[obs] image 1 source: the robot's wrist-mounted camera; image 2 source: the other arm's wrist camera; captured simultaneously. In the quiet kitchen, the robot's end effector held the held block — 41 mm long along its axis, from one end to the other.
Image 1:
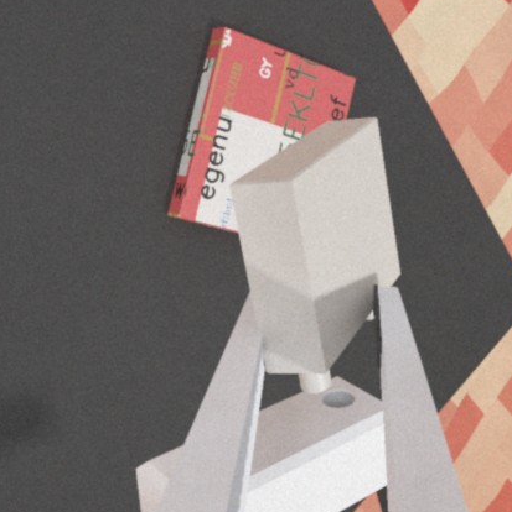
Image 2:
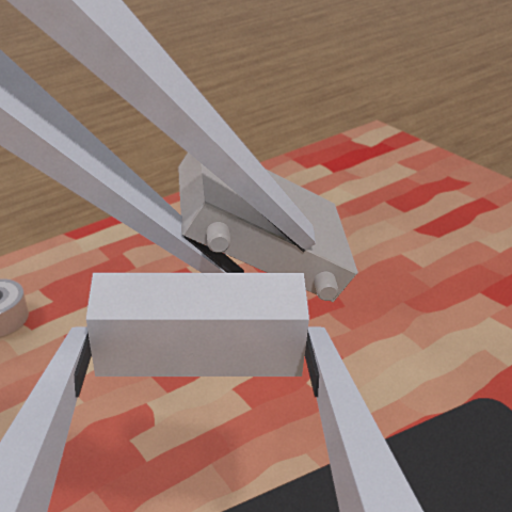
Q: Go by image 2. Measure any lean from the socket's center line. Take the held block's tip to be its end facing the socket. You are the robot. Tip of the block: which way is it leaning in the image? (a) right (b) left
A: a
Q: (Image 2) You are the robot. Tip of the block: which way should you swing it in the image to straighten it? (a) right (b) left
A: b
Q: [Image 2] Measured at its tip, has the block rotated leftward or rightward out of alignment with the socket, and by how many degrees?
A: Rightward, 4°
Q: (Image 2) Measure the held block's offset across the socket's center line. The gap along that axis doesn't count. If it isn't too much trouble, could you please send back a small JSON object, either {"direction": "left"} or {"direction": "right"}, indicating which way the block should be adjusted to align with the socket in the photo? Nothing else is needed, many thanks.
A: {"direction": "left"}
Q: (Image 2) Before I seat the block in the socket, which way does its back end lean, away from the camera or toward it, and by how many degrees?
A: Away from the camera, by 8 degrees.
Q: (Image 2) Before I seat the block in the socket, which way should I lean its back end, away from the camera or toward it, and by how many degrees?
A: Toward the camera, by 8 degrees.
